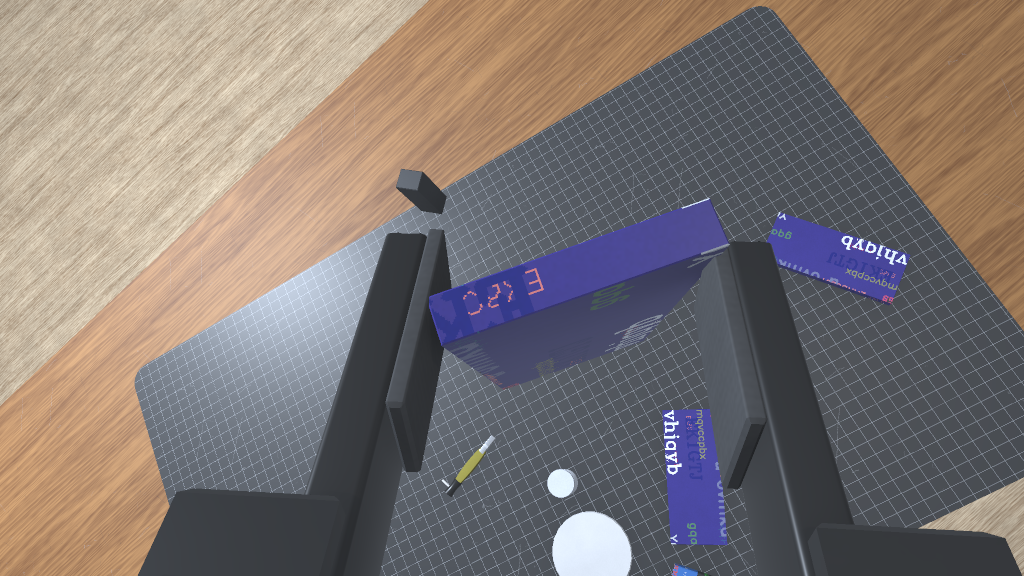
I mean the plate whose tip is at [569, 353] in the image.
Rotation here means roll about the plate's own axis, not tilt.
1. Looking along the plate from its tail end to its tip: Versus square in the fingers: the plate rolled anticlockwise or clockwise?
Anticlockwise

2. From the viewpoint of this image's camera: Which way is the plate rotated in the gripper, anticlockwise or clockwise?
Anticlockwise

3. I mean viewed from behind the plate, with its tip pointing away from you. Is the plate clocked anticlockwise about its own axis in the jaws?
Yes
